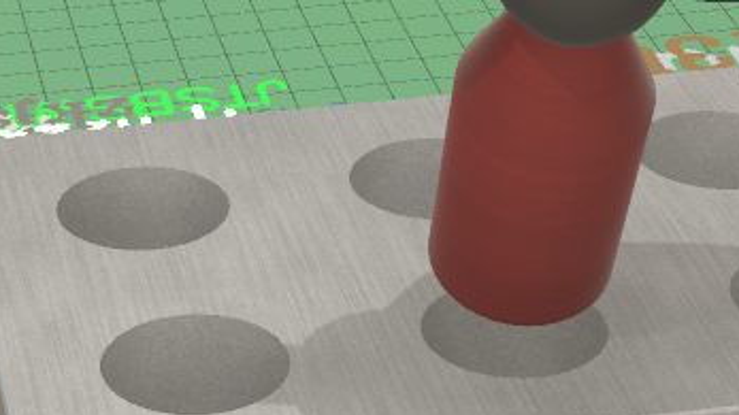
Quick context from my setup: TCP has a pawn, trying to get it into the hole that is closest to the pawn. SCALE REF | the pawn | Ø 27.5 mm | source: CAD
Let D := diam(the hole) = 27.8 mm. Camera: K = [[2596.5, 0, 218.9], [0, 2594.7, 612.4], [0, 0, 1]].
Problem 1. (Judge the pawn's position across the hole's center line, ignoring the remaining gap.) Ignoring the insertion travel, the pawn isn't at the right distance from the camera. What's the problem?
It's too far from the camera.

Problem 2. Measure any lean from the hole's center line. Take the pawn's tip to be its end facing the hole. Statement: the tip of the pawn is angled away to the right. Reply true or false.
false

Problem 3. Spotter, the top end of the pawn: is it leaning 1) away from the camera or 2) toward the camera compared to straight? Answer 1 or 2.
2

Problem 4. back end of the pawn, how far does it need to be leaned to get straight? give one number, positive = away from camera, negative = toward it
+21°
